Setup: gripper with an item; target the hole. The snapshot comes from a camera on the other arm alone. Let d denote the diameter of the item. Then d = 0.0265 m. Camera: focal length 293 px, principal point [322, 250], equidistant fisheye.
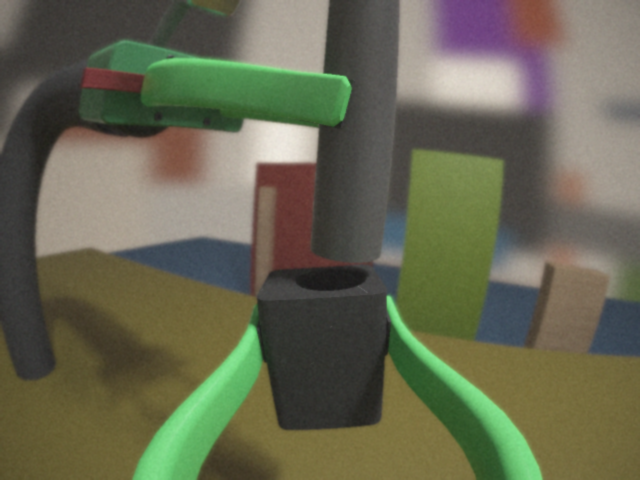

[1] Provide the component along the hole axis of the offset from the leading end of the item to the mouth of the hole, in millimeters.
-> 9.9 mm
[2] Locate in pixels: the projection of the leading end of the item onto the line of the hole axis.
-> [329, 252]
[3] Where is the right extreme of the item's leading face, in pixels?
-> [380, 253]
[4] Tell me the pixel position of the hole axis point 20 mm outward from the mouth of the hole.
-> [328, 225]
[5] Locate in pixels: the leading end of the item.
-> [345, 250]
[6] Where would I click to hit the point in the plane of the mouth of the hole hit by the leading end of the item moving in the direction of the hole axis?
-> [346, 276]
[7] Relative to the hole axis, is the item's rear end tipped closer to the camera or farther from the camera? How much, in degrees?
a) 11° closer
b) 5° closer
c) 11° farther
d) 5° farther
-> b
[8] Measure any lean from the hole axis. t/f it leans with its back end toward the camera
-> true
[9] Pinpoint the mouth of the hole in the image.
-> [330, 278]
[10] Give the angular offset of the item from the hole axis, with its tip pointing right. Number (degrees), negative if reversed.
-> -8
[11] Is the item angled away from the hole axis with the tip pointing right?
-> No
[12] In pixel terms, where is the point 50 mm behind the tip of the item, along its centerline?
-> [357, 114]
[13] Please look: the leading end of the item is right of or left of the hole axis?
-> Right
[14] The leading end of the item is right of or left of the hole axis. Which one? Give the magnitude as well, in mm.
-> Right, 6.0 mm
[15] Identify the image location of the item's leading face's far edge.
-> [344, 241]
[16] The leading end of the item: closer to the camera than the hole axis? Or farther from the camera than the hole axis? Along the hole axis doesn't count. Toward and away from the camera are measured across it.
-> Farther
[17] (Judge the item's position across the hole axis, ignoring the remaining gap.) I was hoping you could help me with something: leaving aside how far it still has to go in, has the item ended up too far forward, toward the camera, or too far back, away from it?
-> back
